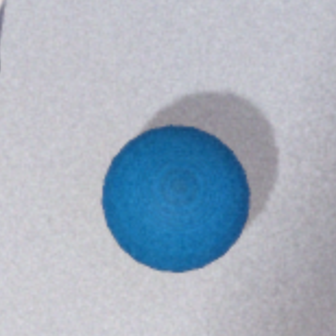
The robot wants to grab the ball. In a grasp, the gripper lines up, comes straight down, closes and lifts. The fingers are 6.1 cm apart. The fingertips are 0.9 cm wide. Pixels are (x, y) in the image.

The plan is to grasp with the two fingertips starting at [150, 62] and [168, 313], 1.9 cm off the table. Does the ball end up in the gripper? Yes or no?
Yes
